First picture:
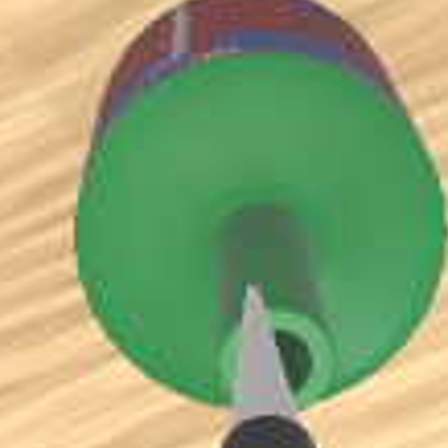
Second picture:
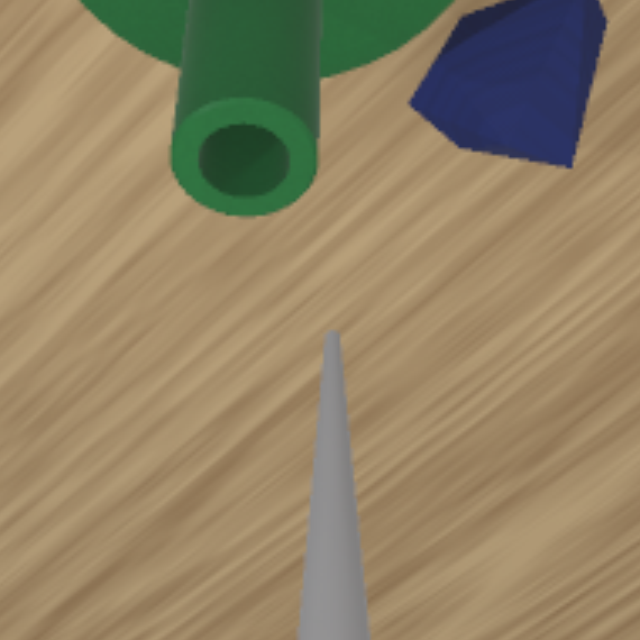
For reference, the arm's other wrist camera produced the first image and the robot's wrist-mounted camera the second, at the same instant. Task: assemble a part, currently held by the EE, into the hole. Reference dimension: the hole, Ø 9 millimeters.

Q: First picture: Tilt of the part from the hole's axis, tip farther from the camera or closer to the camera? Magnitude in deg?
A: Farther, 0.5 deg

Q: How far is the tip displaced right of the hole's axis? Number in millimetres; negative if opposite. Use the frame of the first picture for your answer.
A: -2

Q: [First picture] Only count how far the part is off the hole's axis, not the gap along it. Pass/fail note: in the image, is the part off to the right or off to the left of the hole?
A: Off to the left

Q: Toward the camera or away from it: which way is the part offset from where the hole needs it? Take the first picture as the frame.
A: Toward
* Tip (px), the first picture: (252, 291)
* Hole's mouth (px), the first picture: (276, 364)
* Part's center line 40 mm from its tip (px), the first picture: (264, 422)
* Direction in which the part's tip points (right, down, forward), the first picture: [0.00, -0.37, 0.93]
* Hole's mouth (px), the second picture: (243, 161)
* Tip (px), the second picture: (332, 336)
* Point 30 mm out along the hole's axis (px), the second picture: (229, 372)
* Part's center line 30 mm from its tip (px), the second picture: (333, 575)
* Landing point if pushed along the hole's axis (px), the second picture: (333, 249)
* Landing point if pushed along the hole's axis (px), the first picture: (249, 257)
